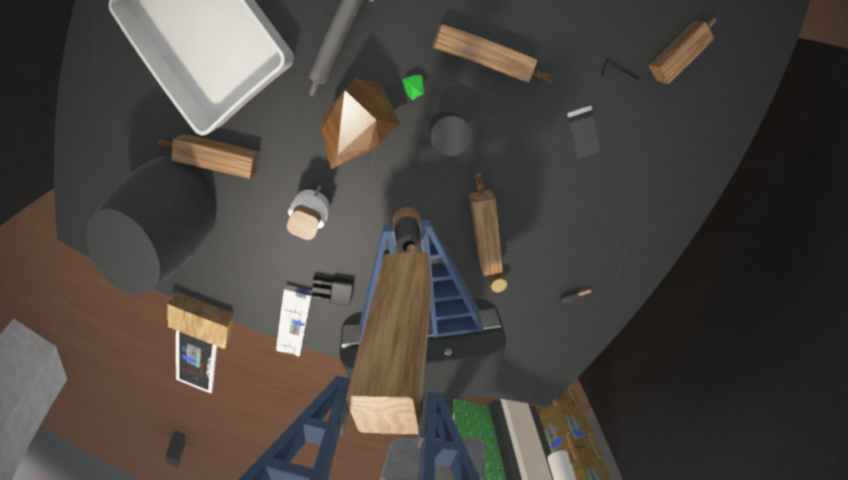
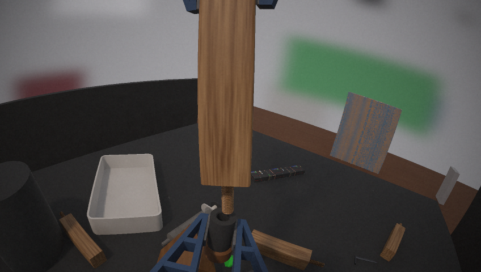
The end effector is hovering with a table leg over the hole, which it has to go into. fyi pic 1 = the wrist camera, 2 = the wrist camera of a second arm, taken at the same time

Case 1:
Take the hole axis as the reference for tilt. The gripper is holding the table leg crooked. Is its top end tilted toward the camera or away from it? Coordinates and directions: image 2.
away

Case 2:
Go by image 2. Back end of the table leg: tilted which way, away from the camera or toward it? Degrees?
Away from the camera, 2°

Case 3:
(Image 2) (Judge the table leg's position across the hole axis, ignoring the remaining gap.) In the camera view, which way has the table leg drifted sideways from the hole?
To the right

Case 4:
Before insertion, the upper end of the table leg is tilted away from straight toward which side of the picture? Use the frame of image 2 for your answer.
Left

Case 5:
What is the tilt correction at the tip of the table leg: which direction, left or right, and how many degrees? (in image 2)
Left, 8°

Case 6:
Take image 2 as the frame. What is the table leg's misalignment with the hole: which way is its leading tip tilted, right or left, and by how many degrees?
Right, 8 degrees
